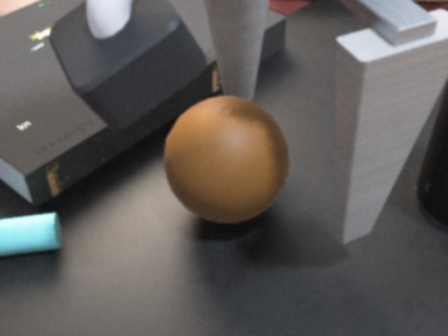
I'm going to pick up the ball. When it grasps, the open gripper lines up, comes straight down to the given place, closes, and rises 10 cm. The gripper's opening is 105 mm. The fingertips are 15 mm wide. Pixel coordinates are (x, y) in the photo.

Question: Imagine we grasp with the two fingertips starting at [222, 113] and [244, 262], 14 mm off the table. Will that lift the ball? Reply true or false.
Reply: true
